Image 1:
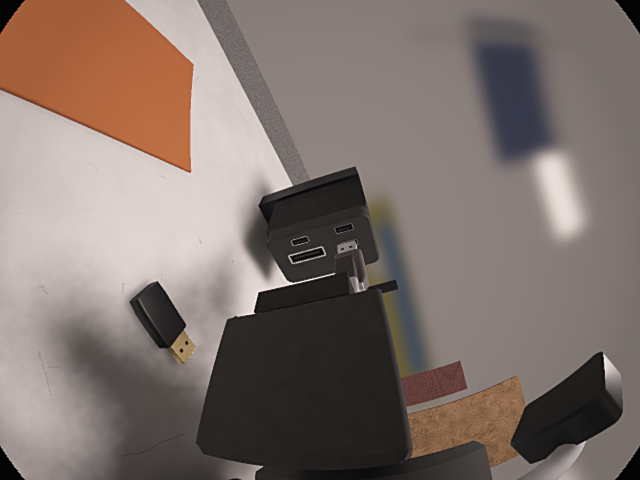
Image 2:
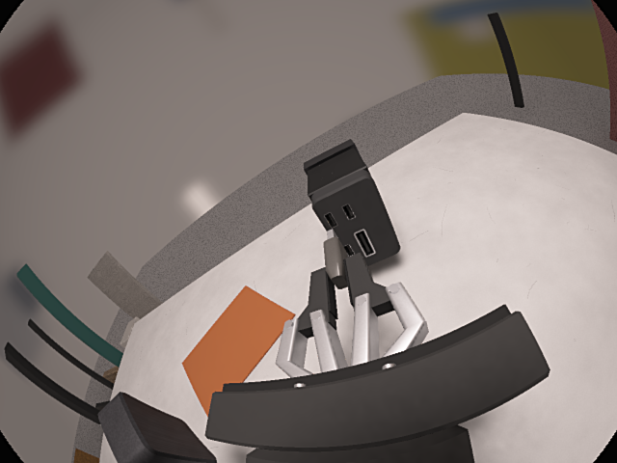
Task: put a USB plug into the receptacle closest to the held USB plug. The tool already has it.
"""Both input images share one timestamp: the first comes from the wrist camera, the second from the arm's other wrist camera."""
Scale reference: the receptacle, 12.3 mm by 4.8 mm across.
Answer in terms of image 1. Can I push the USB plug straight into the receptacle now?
Yes. It's lined up and straight, so guide it straight in.

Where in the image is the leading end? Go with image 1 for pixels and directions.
[346, 245]

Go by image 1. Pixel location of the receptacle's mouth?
[344, 228]

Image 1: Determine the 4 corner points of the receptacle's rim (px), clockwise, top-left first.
[334, 228], [351, 223], [353, 228], [336, 233]

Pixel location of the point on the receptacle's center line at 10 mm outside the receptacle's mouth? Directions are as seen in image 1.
[345, 236]

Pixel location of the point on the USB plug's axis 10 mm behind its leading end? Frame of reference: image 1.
[348, 255]

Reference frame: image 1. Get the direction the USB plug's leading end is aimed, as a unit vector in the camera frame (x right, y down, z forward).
[0.00, -0.58, 0.82]

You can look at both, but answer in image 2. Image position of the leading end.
[333, 236]

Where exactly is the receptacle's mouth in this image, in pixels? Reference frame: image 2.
[331, 220]

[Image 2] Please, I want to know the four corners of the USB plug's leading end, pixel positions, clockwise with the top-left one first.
[326, 231], [332, 228], [340, 241], [334, 243]

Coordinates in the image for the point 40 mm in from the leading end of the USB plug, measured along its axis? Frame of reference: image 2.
[339, 280]

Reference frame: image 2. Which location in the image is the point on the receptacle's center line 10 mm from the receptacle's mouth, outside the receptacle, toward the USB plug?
[332, 228]

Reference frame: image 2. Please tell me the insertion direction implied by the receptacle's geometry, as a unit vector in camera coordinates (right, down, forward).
[0.00, -0.58, 0.82]

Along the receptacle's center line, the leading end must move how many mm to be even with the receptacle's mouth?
20.0 mm

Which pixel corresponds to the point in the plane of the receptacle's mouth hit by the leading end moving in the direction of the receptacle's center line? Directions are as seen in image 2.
[330, 220]

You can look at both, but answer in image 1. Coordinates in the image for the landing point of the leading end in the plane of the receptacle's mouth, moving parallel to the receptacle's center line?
[344, 228]
